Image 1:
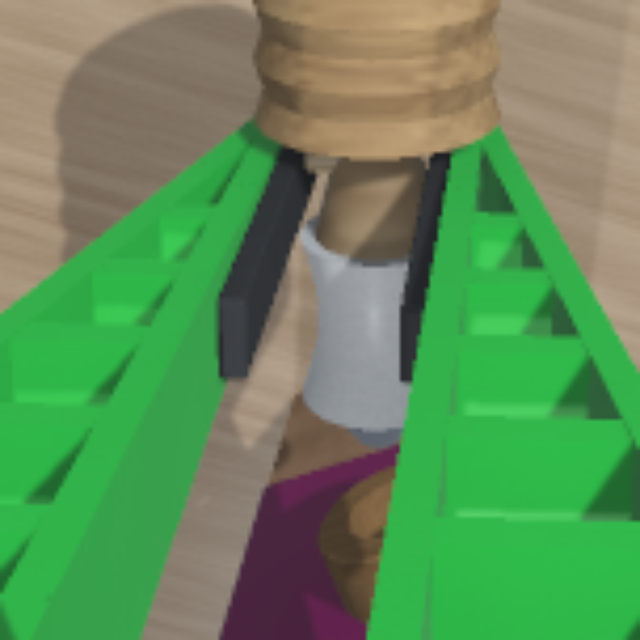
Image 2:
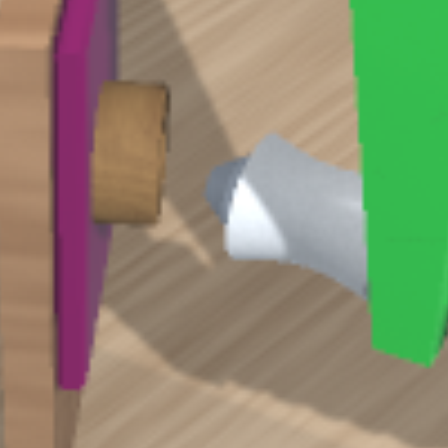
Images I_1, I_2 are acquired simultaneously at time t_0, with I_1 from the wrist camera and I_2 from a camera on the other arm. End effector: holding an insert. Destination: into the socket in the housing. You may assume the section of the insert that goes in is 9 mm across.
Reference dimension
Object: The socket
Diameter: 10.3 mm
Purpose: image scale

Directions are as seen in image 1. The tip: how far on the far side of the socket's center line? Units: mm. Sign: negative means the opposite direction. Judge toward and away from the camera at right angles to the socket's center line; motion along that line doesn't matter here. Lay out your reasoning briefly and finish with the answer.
Image 1: tip at (379, 437), socket at (394, 506)
Image 2: tip at (212, 183), socket at (162, 155)
Let g be the gap along the axis, d the offset away from image 1's camera, and s the offset to the right in image 1
s ≈ 1.3 mm
In image 1 it looks 6.9 mm out along the axis: 0.88 g + 0.48 d = 6.9
In image 2 it looks 2.9 mm across the axis (down is positive): 0.55 d + 0.83 s = 2.9
Solving: g = 6.0 mm, d = 3.3 mm
Final answer: 3.3

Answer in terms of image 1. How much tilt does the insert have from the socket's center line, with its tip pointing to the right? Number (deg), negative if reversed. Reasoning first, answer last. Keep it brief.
Tip at (379, 437)
30 mm back along its center line: (378, 168)
If it were straight, that would be at (273, 183)
The difference has a component of 101.2 px to the right
At about 10.08 px/mm, that's 101.2 / 10.08 = 10.0 mm
Its rear end leans asin(10.0 / 30) = 19° that way, so its tip points to the left
Final answer: -19

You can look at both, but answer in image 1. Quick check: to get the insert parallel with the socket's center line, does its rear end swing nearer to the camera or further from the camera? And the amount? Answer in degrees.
Further, 7 deg

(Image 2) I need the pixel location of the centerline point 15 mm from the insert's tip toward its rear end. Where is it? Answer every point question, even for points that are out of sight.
(327, 219)

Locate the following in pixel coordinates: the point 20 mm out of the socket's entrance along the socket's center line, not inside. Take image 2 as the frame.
(331, 166)

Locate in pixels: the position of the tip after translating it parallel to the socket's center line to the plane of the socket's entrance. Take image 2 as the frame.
(161, 179)

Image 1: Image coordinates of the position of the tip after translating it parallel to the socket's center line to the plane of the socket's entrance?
(399, 486)

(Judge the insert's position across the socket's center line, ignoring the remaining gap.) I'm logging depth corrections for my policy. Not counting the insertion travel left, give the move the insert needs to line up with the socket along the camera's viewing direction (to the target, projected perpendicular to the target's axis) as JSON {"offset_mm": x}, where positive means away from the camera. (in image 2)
{"offset_mm": -2.1}
